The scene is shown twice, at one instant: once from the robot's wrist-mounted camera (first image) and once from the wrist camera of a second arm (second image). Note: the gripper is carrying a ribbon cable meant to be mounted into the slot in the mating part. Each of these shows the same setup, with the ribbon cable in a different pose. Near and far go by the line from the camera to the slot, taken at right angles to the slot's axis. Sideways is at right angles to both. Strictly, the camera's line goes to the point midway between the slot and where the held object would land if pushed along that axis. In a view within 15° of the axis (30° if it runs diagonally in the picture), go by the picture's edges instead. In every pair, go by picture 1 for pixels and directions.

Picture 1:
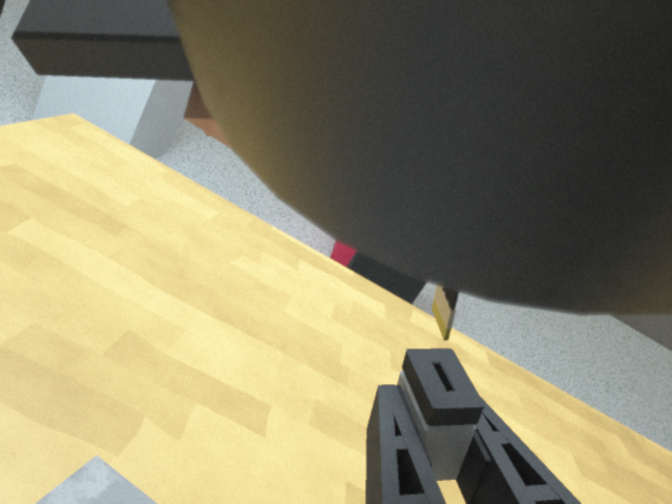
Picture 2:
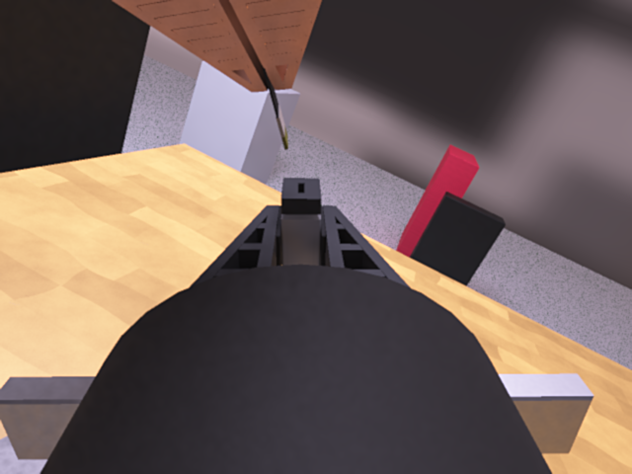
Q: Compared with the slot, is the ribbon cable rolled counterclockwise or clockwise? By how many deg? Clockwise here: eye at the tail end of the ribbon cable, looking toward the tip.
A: Counterclockwise, 1°
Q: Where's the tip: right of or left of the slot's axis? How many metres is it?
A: Left, 0.0039 m
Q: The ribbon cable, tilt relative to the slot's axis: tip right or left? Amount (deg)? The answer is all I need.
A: Right, 2°
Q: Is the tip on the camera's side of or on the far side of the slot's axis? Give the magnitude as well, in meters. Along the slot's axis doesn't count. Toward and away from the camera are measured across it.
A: Camera's side, 0.0022 m
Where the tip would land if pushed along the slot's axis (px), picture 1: (424,376)

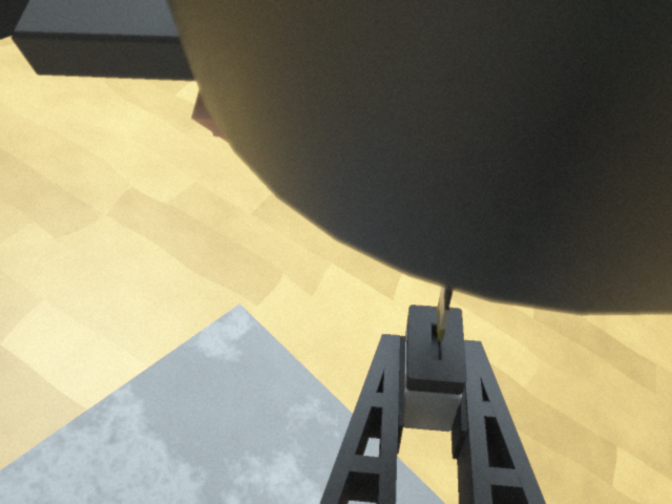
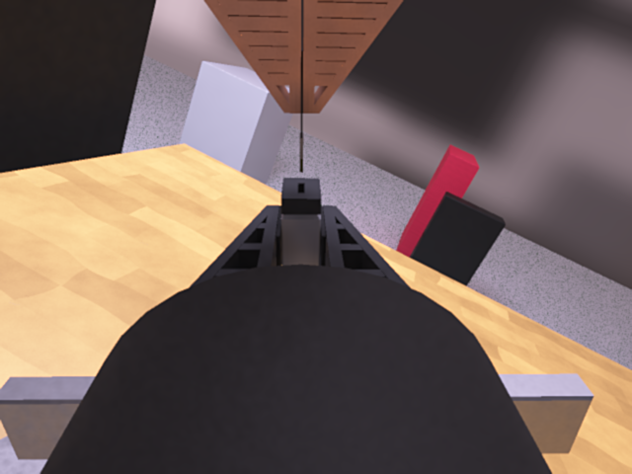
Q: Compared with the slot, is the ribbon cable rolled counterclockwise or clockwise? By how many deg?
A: 0°
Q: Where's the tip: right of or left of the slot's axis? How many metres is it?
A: 0.0000 m
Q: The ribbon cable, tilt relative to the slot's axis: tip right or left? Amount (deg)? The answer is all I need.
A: 0°
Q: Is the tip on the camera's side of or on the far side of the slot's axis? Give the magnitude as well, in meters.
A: 0.0000 m
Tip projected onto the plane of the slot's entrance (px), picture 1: (436,341)

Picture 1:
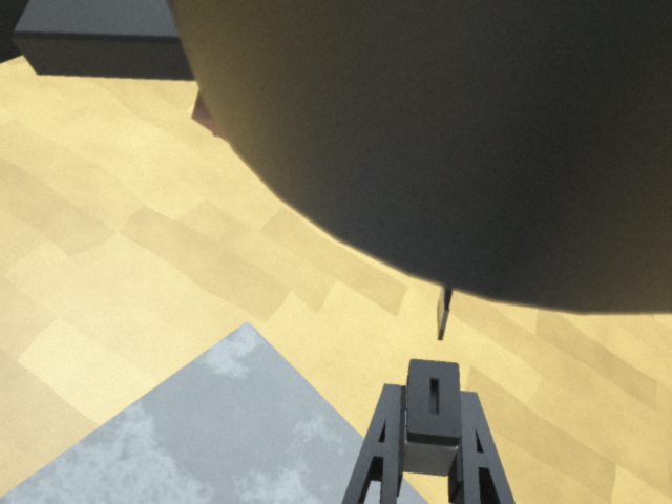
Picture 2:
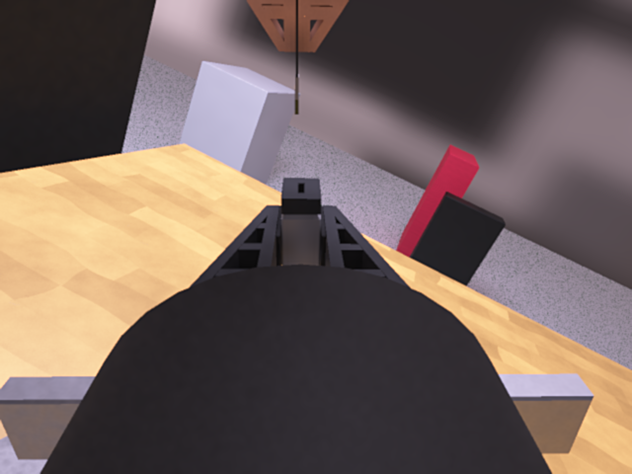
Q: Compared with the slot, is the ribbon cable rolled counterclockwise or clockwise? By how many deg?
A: Counterclockwise, 1°
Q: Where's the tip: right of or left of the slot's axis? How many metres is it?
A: Left, 0.0022 m
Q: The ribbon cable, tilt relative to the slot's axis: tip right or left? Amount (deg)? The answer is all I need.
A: 0°
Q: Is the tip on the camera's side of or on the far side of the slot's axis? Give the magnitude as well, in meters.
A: Far side, 0.0037 m
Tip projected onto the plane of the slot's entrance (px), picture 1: (427,379)
